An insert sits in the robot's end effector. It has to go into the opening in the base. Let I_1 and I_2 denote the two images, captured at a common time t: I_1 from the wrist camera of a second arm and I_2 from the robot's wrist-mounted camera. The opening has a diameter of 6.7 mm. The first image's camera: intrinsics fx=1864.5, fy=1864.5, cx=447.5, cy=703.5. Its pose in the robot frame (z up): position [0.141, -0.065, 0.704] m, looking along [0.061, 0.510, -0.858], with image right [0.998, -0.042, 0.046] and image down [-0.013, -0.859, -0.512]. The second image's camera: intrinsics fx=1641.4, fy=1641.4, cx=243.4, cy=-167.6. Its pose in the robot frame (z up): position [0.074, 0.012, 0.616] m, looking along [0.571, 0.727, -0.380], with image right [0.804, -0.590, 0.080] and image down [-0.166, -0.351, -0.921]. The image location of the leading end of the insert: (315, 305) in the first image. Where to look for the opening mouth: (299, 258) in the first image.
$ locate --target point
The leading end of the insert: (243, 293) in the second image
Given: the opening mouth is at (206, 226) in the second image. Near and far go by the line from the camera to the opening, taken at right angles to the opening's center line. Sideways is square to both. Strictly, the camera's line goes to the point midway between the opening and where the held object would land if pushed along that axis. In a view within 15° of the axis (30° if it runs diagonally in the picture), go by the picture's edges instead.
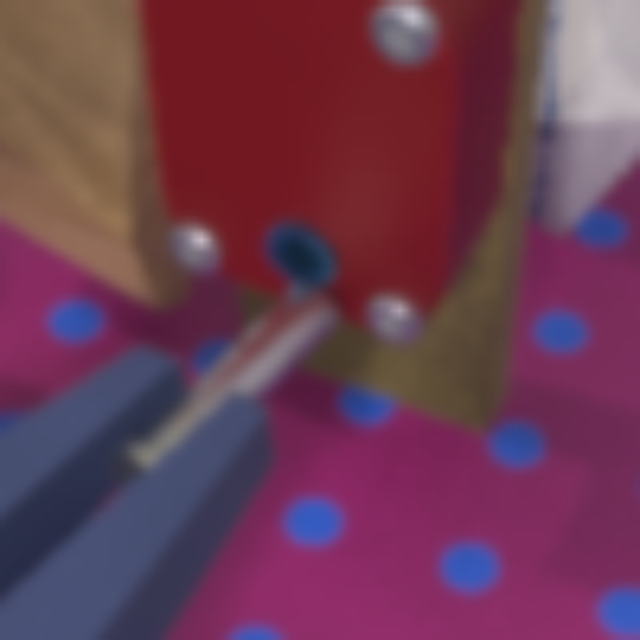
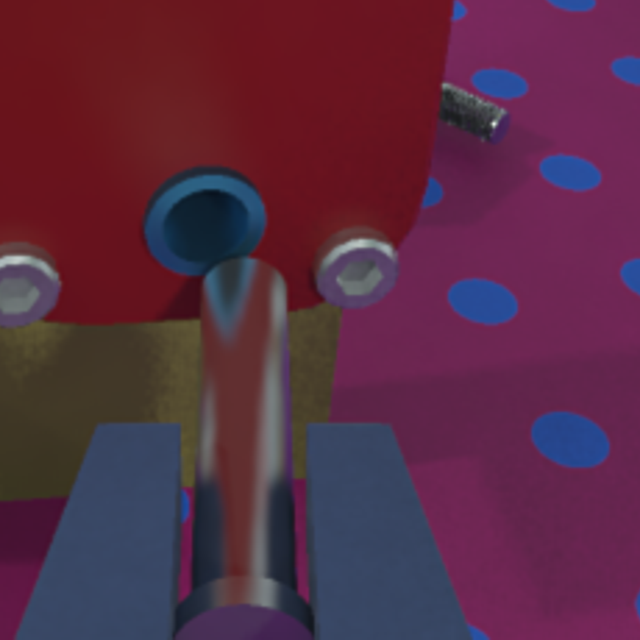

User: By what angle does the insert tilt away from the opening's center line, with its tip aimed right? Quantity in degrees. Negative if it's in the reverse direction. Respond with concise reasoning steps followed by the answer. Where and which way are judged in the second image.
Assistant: Tip at (243, 293)
30 mm back along its center line: (243, 616)
If it were straight, that would be at (335, 621)
The difference has a component of 87.2 px left
At about 17.18 px/mm, that's 87.2 / 17.18 = 5.1 mm
Its back end leans asin(5.1 / 30) = 10° that way, so its tip points right
Answer: 10
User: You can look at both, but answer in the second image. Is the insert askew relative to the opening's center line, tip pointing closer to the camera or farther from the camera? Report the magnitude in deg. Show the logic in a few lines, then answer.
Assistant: If it were straight, the insert would be seen about 40° from end-on
It's seen about 37° from end-on
Its back end leans 40 - 37 = 3° closer to the camera, so its tip points farther from the camera
Answer: 3 degrees farther
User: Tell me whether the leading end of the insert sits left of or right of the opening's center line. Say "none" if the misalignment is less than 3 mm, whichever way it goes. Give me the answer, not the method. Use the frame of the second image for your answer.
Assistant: none
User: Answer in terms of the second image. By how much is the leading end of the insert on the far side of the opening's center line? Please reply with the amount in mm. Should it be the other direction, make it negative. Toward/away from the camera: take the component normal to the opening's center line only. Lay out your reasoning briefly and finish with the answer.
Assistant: The second image: tip at (243, 293), opening at (206, 226)
The first image: tip at (315, 305), opening at (299, 258)
Let g be the gap along the axis, d the offset away from the second image's camera, and s the offset to the right in the second image
s ≈ 1.4 mm
In the second image it looks 5.5 mm out along the axis: 0.61 g + 0.79 d - 0.01 s = 5.5
In the first image it looks 4.5 mm across the axis (right is positive): 0.65 d + 0.76 s = 4.5
Solving: g = 2.2 mm, d = 5.3 mm
Answer: 5.3
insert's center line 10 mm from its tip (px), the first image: (264, 356)
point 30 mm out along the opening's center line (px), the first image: (180, 439)
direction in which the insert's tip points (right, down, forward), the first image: [0.56, -0.69, 0.46]
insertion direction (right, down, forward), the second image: [-0.18, -0.39, 0.90]
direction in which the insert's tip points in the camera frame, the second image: [0.00, -0.37, 0.93]
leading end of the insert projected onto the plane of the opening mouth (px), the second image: (239, 275)
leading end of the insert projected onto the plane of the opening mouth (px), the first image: (322, 294)
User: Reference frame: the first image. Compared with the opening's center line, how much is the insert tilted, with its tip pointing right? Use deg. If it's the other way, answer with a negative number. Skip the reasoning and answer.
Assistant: 10
